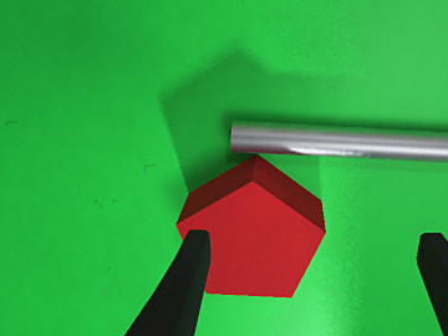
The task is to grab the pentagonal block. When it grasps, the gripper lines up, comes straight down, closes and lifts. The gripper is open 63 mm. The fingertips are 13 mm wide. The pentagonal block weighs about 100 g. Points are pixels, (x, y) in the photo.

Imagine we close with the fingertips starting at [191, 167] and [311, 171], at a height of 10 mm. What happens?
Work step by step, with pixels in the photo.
Way in: clear.
The fingers overlap it by 21 mm from their tips.
They meet a corner or a slope.
That's too steep for friction to hold.
Answer: It slips out as the fingers close.
